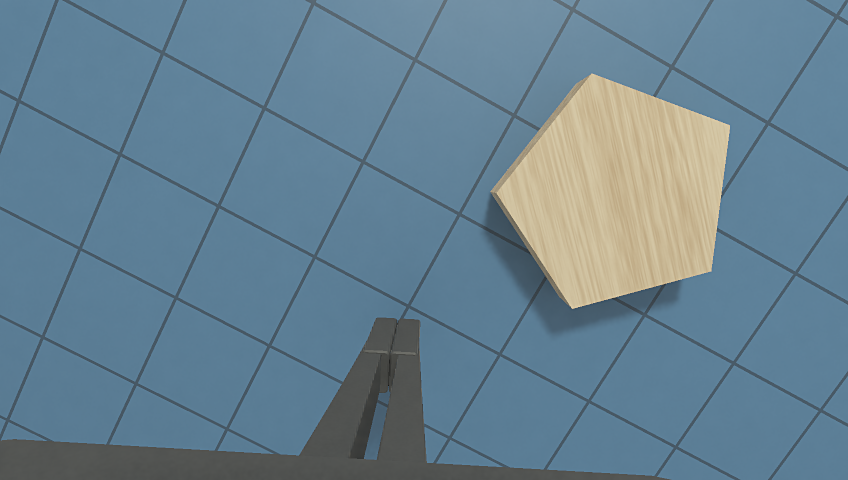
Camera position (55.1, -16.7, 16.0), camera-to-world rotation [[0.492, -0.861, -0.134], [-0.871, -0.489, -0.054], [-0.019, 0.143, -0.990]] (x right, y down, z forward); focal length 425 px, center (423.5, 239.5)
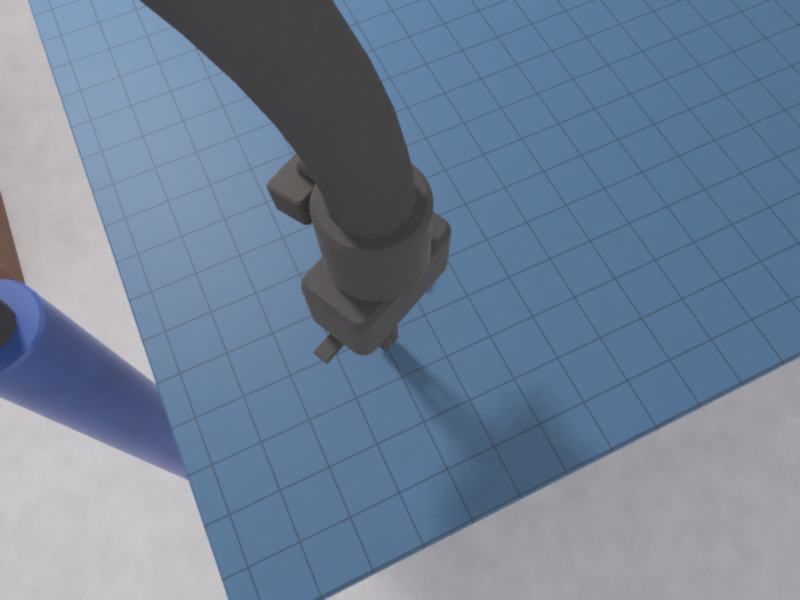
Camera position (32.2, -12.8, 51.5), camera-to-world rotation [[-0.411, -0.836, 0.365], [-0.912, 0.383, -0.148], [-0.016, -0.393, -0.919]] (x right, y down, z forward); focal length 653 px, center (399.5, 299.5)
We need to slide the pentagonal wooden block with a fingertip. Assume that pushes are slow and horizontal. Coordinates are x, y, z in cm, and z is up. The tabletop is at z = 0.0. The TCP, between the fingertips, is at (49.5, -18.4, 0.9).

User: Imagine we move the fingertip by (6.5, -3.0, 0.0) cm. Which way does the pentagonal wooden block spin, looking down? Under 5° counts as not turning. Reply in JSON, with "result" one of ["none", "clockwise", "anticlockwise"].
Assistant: {"result": "none"}
